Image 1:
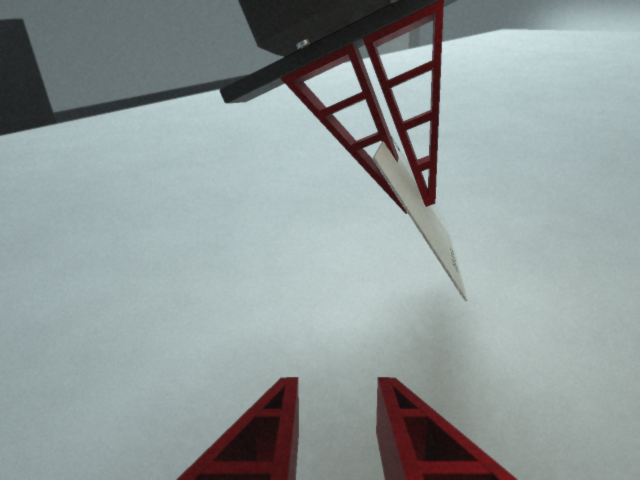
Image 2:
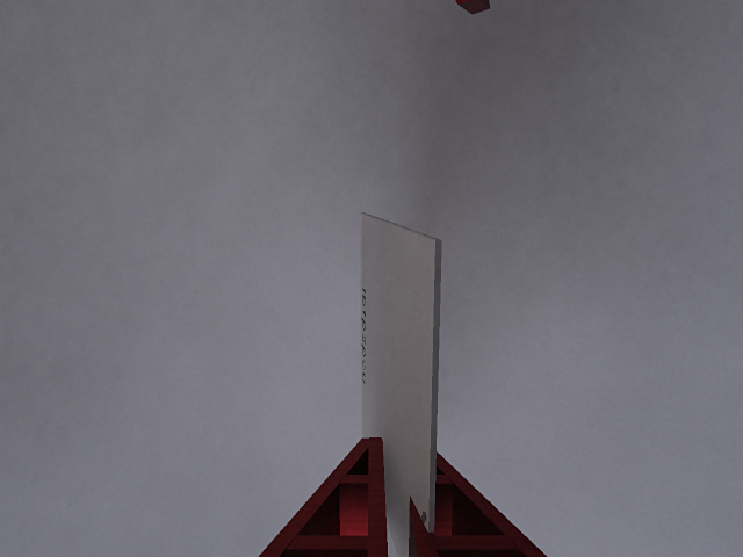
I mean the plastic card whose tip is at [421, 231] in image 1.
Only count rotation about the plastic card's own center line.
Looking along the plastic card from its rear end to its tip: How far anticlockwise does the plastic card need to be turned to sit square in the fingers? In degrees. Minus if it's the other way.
12
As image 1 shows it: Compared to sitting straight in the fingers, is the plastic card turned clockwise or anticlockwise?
Anticlockwise
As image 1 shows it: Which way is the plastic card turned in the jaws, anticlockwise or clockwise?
Anticlockwise
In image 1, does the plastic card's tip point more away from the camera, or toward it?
Toward
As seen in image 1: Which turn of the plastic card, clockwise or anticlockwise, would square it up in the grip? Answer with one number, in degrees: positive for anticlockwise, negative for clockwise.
-12
